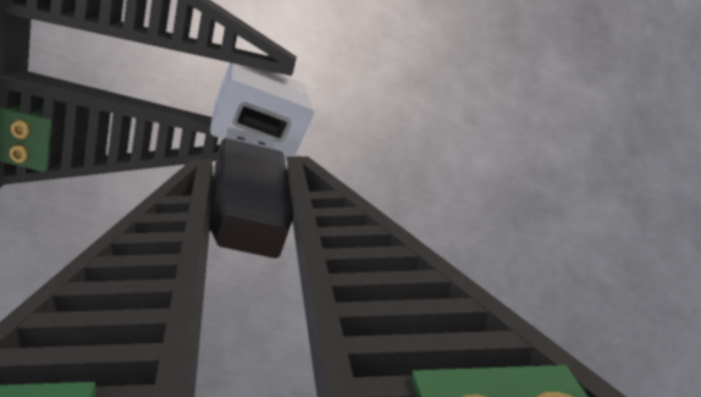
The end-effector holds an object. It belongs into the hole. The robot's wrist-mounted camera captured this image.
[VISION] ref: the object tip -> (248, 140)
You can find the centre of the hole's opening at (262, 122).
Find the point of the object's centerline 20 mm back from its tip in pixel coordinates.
(249, 174)

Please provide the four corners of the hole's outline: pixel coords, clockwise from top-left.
(243, 105), (288, 122), (280, 139), (236, 122)

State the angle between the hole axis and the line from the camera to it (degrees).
20

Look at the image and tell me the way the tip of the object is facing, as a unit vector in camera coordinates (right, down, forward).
[-0.03, -0.39, 0.92]

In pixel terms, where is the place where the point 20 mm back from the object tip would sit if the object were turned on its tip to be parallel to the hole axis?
(249, 174)

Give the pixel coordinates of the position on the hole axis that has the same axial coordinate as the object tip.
(263, 134)

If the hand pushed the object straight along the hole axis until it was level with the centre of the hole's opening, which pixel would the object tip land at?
(248, 127)

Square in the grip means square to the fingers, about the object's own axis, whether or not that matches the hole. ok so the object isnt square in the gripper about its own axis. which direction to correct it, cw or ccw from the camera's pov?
ccw

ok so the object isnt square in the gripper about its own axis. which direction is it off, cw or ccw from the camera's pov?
cw

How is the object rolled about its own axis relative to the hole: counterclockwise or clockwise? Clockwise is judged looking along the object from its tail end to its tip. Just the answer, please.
counterclockwise

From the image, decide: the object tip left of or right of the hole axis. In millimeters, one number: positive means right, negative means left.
-4

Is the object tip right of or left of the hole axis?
left

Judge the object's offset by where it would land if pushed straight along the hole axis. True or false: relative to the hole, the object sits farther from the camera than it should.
True

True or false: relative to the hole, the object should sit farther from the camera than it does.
False

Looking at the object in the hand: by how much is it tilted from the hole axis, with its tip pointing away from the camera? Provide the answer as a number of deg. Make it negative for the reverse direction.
0
